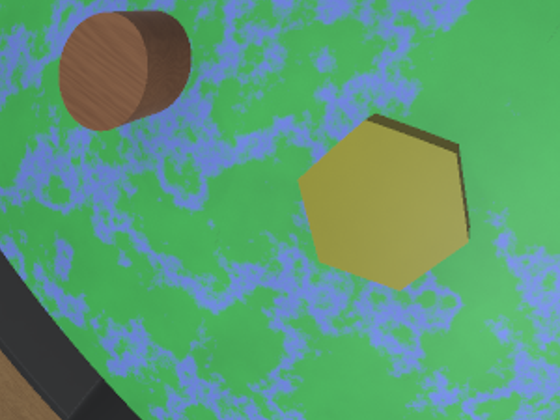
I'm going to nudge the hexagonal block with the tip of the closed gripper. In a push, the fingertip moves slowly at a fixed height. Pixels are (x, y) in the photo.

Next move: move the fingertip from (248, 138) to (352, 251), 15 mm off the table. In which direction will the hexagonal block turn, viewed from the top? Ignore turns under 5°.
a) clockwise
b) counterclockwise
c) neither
b
